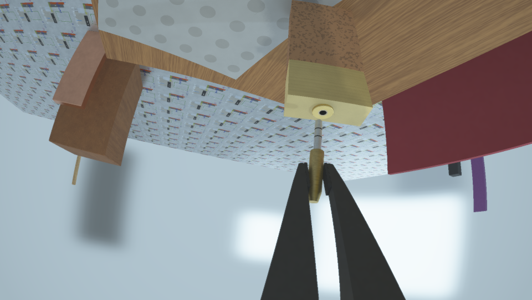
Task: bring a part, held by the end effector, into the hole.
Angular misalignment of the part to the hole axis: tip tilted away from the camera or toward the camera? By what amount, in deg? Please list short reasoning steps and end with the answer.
If it were straight, the part would be seen about 54° from end-on
It's seen about 53° from end-on
Its tail end leans 54 - 53 = 1° toward the camera, so its tip points away from the camera
Final answer: Away, 1°
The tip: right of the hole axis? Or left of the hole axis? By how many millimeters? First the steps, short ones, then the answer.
Tip at (318, 120), hole at (322, 112)
Gap along the axis ≈ 9.1 mm
Pushed straight in, it lands at (318, 112)
Its miss has a component of 4.6 px left
Scale that way ≈ 1.14 px/mm
Offset = 4.6 / 1.14 = 4.0 mm
Final answer: Left, 4.0 mm
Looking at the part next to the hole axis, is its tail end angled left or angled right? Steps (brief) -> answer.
Tip at (318, 120)
50 mm back along its center line: (315, 176)
If it were straight, that would be at (320, 176)
The difference has a component of 4.9 px left
At about 1.35 px/mm, that's 4.9 / 1.35 = 3.6 mm
Its tail end leans asin(3.6 / 50) = 4° that way, so its tip points right
Final answer: Left
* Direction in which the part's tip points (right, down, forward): [0.17, -0.87, 0.46]
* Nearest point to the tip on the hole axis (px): (323, 121)
